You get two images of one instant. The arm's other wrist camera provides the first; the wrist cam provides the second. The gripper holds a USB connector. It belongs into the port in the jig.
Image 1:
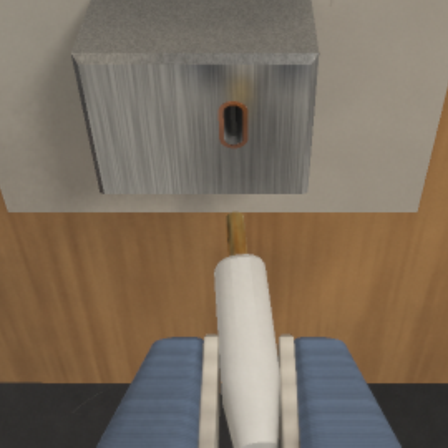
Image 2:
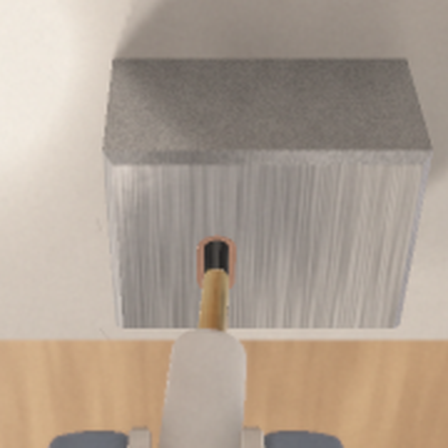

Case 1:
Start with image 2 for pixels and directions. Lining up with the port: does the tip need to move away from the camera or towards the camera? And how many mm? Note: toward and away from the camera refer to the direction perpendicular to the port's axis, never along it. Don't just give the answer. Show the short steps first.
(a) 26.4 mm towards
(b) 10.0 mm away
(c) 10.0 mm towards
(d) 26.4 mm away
Image 2: tip at [216, 294], port at [216, 264]
Image 1: tip at [234, 227], port at [233, 125]
Let g be the gap along the axis, d the offset away from image 2's camera, and s the offset to the right in image 2
s ≈ -0.1 mm
In image 2 it looks 2.7 mm out along the axis: 0.82 g + 0.57 d = 2.7
In image 1 it looks 14.3 mm out along the axis: 0.75 g - 0.66 d + 0.04 s = 14.3
Solving: g = 10.3 mm, d = -10.0 mm
Answer: b
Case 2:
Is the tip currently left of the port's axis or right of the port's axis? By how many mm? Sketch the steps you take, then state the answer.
Tip at [216, 294], port at [216, 264]
Gap along the axis ≈ 10.3 mm
Pushed straight in, it lands at [214, 206]
Its miss has a component of 0.5 px left
Scale that way ≈ 8.94 px/mm
Offset = 0.5 / 8.94 = 0.1 mm
Answer: 0.1 mm left
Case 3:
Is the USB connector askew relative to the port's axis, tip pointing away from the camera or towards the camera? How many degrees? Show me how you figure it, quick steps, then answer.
Tip at [216, 294]
10 mm back along its center line: [206, 395]
If it were straight, that would be at [218, 398]
The difference has a component of 1.7 px towards the camera
At about 6.23 px/mm, that's 1.7 / 6.23 = 0.3 mm
Its back end leans asin(0.3 / 10) = 2° that way, so its tip points away from the camera
Answer: 2° away
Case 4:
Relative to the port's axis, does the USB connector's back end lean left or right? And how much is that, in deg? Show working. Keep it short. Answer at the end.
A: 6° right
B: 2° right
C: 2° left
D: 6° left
Tip at [216, 294]
10 mm back along its center line: [206, 395]
If it were straight, that would be at [218, 398]
The difference has a component of 12.4 px left
At about 11.15 px/mm, that's 12.4 / 11.15 = 1.1 mm
Its back end leans asin(1.1 / 10) = 6° that way, so its tip points right
Answer: D
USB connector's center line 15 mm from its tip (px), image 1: [246, 339]
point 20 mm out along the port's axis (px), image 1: [229, 251]
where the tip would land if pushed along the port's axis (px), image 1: [236, 168]
